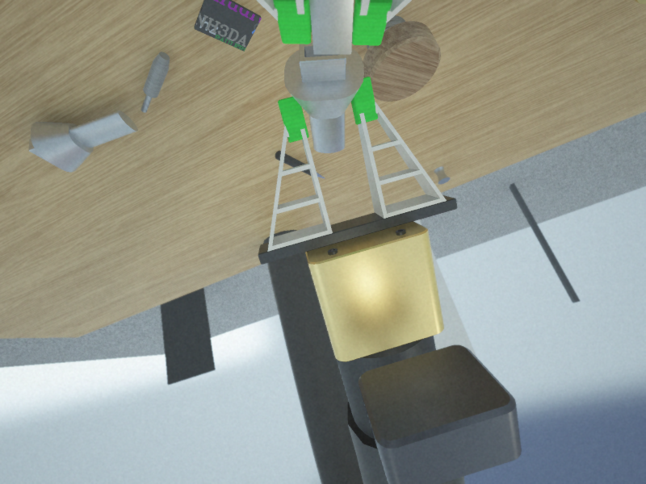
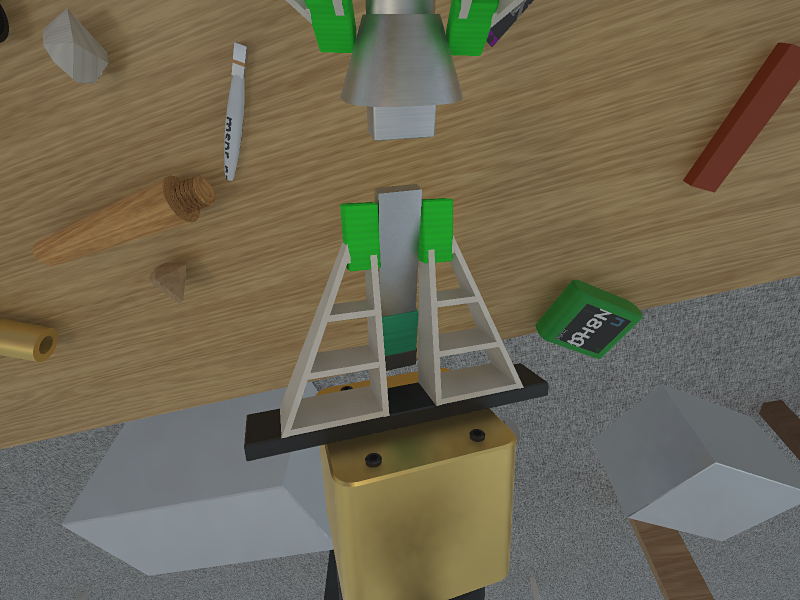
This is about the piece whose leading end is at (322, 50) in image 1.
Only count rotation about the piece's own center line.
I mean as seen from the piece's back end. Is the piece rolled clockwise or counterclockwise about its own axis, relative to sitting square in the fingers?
Counterclockwise
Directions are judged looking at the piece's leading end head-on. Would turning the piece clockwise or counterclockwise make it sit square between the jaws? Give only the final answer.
Counterclockwise
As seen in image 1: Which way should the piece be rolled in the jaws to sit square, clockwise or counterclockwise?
Counterclockwise
